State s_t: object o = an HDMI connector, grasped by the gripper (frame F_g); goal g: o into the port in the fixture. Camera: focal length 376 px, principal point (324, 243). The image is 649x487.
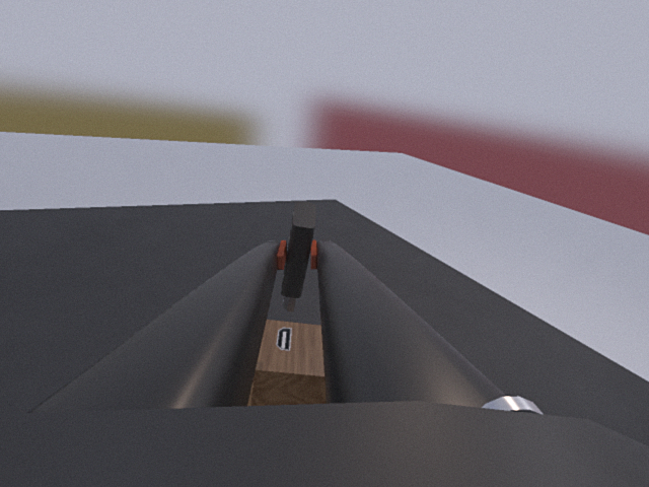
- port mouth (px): (284, 338)
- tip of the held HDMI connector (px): (289, 299)
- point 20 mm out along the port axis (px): (289, 298)
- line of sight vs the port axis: 52.4°

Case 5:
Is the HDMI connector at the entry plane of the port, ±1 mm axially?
no
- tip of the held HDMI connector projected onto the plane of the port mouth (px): (284, 338)

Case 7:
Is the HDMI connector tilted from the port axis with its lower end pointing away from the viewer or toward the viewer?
away

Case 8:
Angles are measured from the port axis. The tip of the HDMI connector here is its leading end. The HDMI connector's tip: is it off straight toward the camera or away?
Away, by 10.8°.

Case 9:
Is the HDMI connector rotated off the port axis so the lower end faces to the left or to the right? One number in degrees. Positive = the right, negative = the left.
-2.0

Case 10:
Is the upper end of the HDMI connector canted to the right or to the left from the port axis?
right
